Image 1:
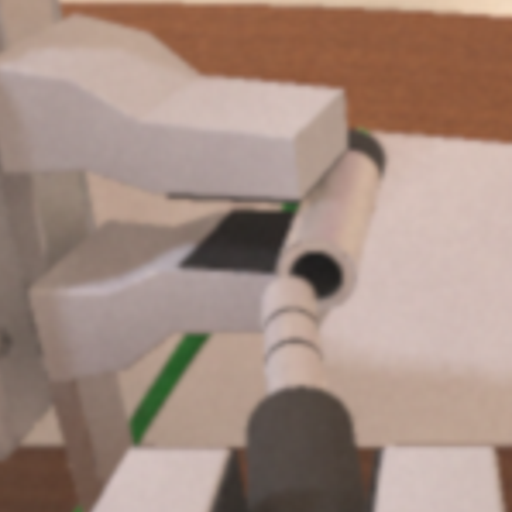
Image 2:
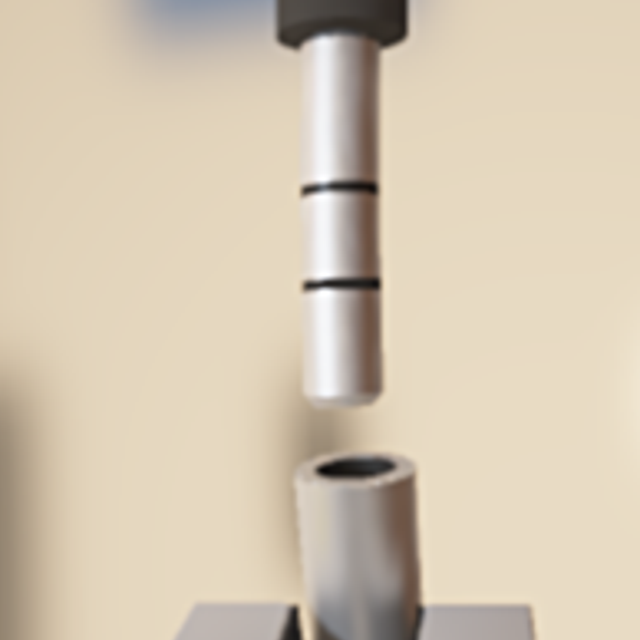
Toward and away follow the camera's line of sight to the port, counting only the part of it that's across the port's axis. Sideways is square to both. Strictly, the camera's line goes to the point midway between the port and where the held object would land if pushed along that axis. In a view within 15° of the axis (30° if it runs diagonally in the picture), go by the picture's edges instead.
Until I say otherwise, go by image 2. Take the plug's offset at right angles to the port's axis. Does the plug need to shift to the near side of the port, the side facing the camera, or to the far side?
far
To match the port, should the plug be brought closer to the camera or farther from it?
Farther
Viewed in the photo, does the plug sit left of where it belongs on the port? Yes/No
Yes
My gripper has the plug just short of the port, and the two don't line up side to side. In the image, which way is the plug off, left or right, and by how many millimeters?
Left, 0.6 mm
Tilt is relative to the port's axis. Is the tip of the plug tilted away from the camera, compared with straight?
No
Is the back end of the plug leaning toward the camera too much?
No
